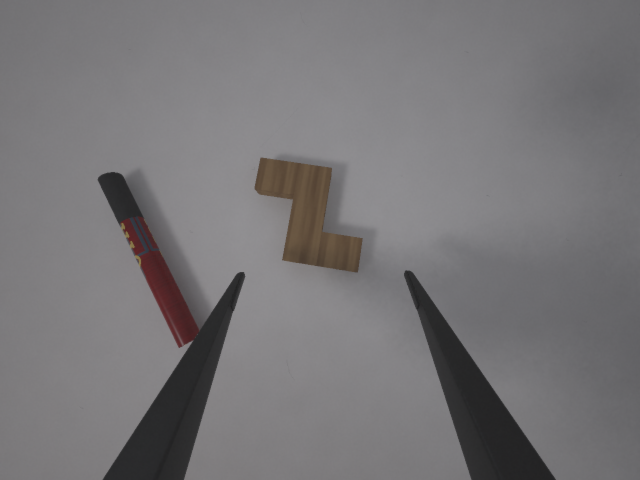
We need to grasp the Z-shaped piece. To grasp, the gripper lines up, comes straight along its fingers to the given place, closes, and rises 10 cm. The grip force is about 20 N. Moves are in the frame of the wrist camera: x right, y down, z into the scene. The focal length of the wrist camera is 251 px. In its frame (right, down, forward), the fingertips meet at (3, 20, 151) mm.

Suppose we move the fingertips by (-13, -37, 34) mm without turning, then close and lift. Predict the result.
It's held firmly, and lifts cleanly.

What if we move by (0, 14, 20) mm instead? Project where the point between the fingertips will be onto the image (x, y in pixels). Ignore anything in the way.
(323, 289)

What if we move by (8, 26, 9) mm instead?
(336, 312)

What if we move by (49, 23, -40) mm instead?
(436, 336)

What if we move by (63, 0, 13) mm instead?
(420, 270)

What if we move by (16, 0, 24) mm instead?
(346, 268)
